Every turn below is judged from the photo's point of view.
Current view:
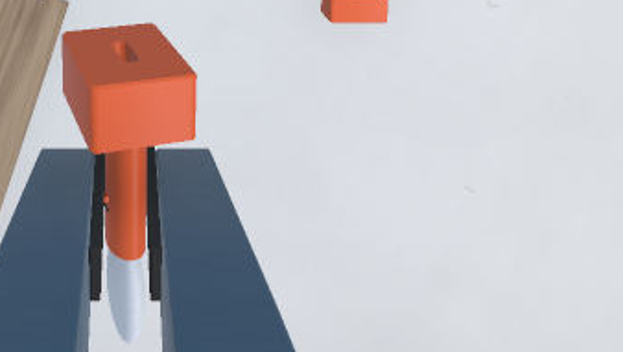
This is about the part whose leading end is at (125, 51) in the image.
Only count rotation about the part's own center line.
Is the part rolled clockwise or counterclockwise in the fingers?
counterclockwise

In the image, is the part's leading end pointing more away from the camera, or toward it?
toward
